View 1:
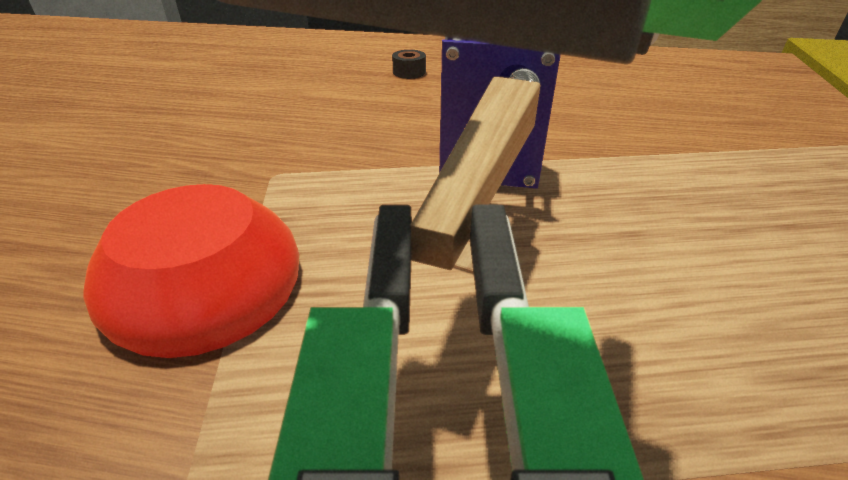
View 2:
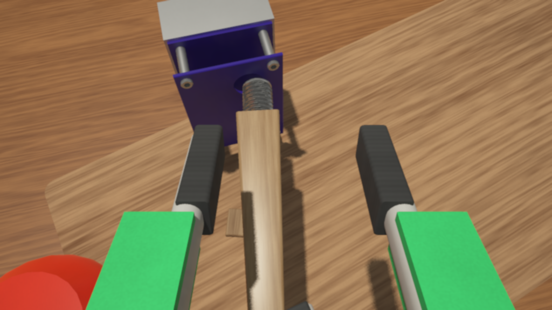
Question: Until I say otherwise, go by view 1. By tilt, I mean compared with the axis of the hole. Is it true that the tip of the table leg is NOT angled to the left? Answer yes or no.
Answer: yes
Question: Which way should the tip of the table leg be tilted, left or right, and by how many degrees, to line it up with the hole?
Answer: Left, 11 degrees
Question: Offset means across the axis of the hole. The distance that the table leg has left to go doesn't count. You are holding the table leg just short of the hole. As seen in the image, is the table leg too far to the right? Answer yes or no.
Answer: Yes
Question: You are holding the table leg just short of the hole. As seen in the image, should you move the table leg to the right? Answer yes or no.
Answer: No
